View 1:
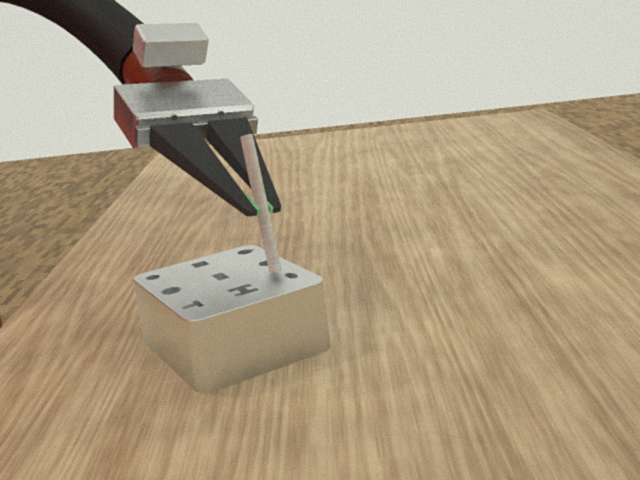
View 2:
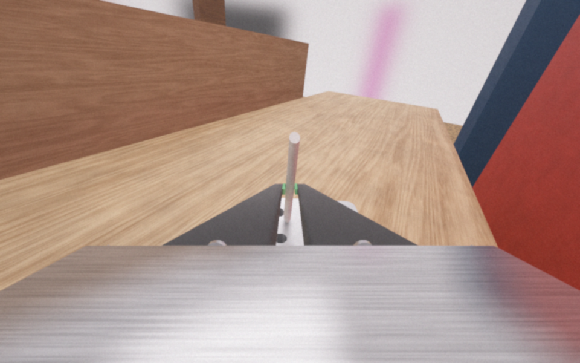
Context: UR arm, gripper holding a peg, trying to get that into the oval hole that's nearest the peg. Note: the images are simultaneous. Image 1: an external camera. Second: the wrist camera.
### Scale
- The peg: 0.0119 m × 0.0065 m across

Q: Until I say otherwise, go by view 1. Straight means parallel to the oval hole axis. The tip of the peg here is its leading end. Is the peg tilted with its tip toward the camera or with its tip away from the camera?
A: It's tilted 14.5° with its tip toward the camera.
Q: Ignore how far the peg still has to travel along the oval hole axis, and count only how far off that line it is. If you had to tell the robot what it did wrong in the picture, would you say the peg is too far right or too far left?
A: I'd say it's too far left.
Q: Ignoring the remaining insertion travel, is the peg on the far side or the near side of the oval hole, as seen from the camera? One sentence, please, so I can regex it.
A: It is on the far side.
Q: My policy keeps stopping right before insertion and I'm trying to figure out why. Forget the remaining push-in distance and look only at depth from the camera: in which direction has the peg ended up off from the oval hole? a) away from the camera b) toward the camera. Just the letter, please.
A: a
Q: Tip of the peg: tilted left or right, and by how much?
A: Right by 4.9°
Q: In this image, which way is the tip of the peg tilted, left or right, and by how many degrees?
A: Right, 4.9 degrees
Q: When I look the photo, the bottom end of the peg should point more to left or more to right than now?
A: left
